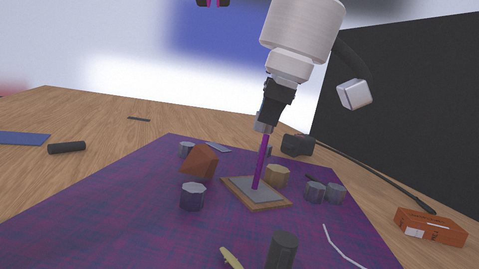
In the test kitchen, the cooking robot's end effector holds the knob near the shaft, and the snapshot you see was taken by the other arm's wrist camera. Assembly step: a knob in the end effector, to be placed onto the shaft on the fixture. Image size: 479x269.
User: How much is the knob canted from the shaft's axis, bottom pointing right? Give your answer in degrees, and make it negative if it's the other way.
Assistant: -1
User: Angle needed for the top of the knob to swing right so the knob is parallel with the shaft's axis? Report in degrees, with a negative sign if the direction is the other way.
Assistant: -1
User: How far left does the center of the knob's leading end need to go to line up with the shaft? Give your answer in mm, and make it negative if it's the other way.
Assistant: -5.3
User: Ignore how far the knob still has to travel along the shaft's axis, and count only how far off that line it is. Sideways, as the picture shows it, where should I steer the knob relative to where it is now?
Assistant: Further right
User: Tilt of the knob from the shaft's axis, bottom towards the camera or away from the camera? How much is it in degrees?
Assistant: 3 degrees away
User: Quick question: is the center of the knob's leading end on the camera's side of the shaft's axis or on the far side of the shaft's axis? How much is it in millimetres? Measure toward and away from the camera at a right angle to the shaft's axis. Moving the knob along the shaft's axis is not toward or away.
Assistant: Hard to tell from this view: probably between 3.0 mm to the camera's side and 20.0 mm to the far side. A closer look or another angle would help.
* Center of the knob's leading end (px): (262, 130)
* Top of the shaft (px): (266, 134)
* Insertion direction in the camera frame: [-0.19, 0.95, 0.23]
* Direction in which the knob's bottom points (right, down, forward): [-0.20, 0.94, 0.28]
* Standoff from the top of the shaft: 3.3 mm
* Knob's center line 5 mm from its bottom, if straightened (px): (263, 126)
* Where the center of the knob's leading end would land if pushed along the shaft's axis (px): (262, 133)
